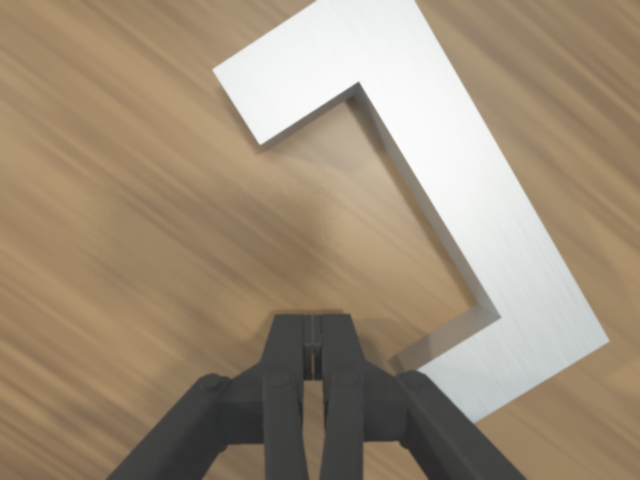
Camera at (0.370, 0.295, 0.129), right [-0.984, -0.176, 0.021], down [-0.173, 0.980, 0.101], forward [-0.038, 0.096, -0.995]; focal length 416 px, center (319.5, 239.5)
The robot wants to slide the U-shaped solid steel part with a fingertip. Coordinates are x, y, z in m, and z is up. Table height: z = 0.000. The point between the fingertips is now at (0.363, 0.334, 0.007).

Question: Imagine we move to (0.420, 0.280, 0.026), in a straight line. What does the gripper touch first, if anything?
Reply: Nothing

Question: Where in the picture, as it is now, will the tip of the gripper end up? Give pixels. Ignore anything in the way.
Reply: (119, 99)

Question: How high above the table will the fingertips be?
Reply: 0.026 m

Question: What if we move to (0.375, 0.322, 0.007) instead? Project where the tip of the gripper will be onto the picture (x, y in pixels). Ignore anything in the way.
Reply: (280, 286)

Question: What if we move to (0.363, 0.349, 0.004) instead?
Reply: (306, 375)

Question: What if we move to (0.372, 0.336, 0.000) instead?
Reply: (283, 324)

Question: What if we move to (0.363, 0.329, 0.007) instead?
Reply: (315, 315)
